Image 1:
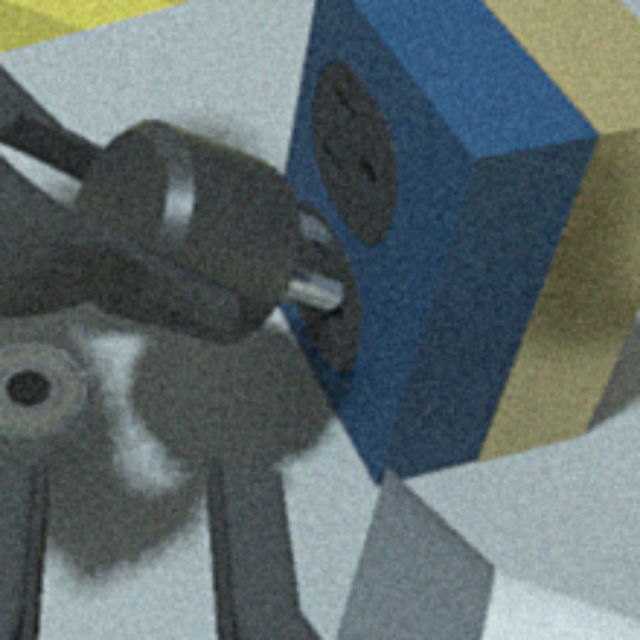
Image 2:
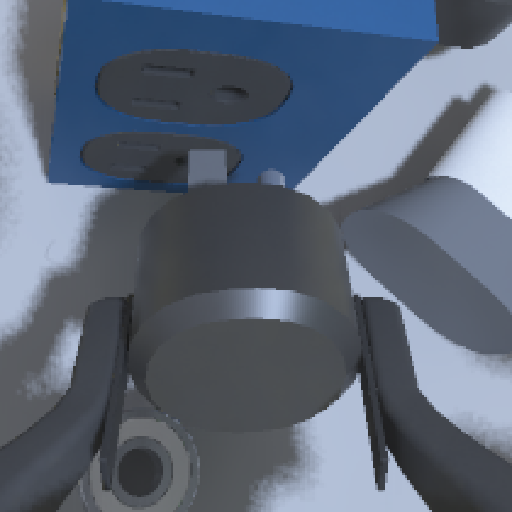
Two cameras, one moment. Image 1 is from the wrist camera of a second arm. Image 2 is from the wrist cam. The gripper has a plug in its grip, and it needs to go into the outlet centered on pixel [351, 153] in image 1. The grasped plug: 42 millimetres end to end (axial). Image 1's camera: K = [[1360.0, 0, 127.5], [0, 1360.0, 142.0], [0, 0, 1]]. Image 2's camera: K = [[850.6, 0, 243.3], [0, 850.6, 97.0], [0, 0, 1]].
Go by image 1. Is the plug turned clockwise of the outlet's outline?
No.

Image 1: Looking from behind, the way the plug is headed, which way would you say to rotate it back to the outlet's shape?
Clockwise.

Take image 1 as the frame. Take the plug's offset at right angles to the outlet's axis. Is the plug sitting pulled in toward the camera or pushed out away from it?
Pushed out away from the camera, 4.6 mm.

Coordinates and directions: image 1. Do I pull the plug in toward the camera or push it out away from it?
Pull it in toward the camera, 4.6 mm.

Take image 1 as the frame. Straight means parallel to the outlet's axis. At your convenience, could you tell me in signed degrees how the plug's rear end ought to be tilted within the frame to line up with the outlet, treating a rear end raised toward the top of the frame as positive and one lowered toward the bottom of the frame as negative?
-24°

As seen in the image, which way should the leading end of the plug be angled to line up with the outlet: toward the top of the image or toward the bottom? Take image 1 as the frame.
top

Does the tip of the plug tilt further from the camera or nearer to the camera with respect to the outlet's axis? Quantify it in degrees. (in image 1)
20° further

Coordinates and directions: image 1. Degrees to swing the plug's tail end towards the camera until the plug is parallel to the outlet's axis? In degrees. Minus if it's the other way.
-20
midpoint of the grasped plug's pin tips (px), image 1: (318, 277)
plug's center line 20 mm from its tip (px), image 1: (226, 247)
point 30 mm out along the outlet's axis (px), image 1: (185, 184)
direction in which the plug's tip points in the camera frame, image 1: [0.81, 0.30, 0.50]
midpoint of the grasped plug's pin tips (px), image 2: (237, 179)
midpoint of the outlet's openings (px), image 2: (193, 91)
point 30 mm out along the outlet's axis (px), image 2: (188, 277)
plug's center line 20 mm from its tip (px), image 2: (241, 261)
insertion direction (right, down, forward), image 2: [0.00, -0.91, 0.41]
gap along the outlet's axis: 8.6 mm
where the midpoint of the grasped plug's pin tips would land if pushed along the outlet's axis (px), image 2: (237, 134)
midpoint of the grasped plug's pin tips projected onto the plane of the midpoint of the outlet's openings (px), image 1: (363, 267)
